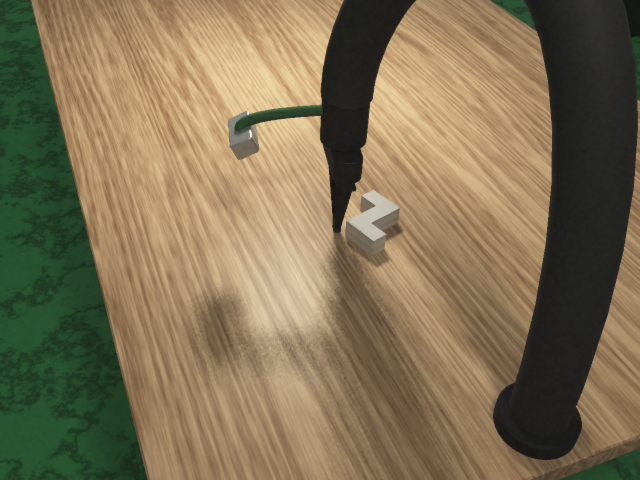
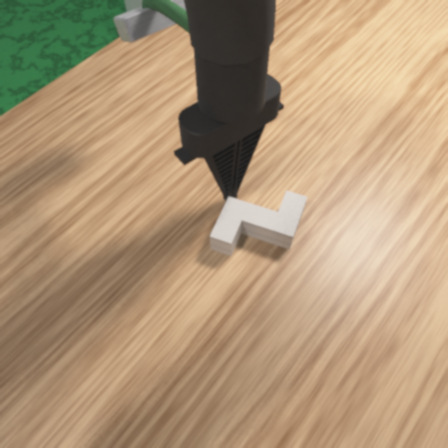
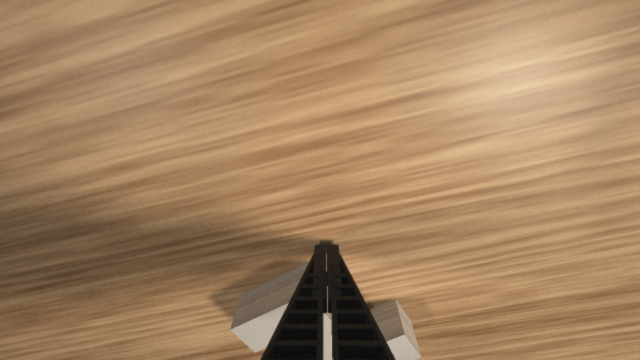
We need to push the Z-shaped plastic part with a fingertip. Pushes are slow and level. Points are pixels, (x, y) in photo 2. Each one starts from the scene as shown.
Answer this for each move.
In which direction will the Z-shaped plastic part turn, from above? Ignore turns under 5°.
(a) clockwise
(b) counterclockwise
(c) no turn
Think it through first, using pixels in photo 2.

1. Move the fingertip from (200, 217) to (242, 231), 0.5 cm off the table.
Center of mass: (259, 222)
Looking along the push, its line passes 1.2 cm right of the center of mass.
Pushing on the right turns it counterclockwise.
Answer: b

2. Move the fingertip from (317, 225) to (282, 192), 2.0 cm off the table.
Center of mass: (259, 222)
Looking along the push, its line passes 4.4 cm right of the center of mass.
Pushing on the right turns it counterclockwise.
Answer: b
